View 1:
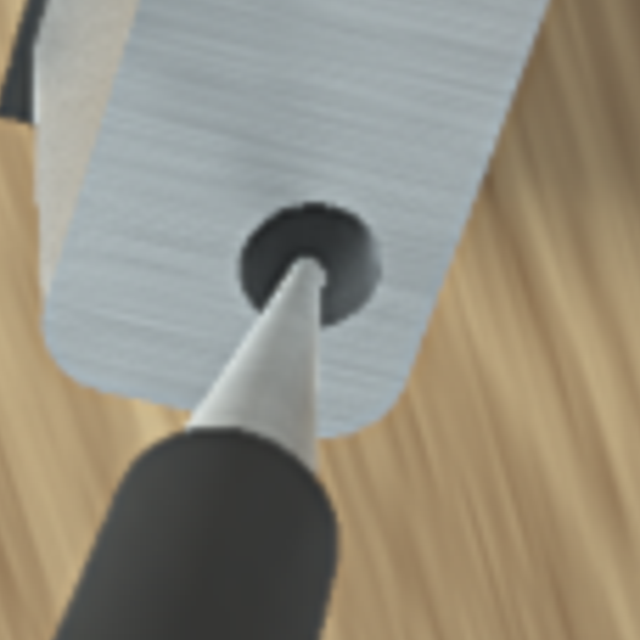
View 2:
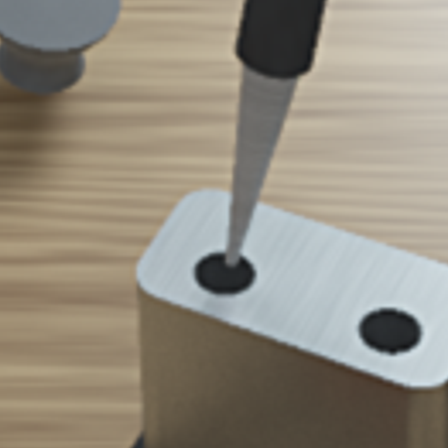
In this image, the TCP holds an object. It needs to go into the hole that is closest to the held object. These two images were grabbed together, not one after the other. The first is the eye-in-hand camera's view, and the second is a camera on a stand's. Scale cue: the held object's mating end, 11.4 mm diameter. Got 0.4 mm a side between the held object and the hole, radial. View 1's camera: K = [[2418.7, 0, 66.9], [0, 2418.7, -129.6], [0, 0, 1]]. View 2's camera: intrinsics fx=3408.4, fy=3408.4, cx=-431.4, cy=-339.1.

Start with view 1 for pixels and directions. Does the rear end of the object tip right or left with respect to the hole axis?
left
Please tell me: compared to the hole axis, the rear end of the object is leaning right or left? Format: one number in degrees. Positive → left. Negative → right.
+11
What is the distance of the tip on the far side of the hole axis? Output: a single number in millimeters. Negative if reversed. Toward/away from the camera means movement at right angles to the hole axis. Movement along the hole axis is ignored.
-1.3
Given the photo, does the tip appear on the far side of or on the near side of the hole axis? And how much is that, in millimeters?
near side, 1.3 mm
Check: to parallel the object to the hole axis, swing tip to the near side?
yes
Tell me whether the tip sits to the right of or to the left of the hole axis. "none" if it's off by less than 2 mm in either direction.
none
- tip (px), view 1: (308, 270)
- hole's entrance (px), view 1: (310, 266)
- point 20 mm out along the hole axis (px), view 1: (342, 399)
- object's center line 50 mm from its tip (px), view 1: (216, 558)
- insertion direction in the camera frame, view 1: [-0.03, -0.35, 0.94]
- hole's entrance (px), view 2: (224, 273)
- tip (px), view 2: (231, 262)
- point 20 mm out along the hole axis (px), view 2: (223, 199)
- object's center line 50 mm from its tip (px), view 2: (276, 41)
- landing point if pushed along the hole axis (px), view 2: (231, 272)
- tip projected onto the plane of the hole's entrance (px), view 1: (304, 254)
